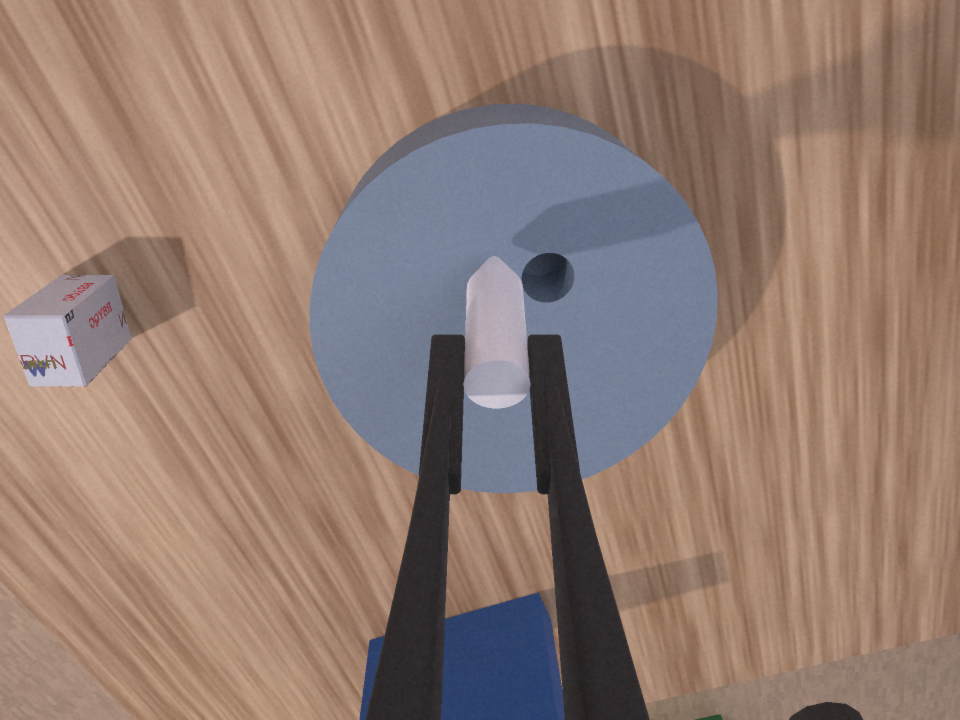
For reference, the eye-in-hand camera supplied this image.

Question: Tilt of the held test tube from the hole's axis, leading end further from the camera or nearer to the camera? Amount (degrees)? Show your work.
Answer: Leading end at (494, 261)
50 mm back along its center line: (496, 381)
If it were straight, that would be at (507, 341)
The difference has a component of 38.6 px further from the camera
At about 3.88 px/mm, that's 38.6 / 3.88 = 9.9 mm
Its tail end leans asin(9.9 / 50) = 11° that way, so its leading end points nearer to the camera
Answer: nearer, 11°
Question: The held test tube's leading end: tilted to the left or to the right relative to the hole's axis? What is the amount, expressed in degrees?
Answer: right, 6°
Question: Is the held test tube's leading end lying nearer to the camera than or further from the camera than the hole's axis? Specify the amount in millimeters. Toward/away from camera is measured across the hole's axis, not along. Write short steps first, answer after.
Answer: Leading end at (494, 261), hole at (548, 278)
Gap along the axis ≈ 8.8 mm
Pushed straight in, it lands at (492, 251)
Its miss has a component of 40.6 px nearer to the camera
Scale that way ≈ 3.1 px/mm
Offset = 40.6 / 3.1 = 13.1 mm
Answer: nearer, 13.1 mm
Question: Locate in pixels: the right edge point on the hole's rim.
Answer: (573, 271)
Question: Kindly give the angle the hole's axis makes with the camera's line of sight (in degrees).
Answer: 23°
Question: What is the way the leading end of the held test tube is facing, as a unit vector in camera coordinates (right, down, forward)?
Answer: [0.00, -0.66, 0.75]
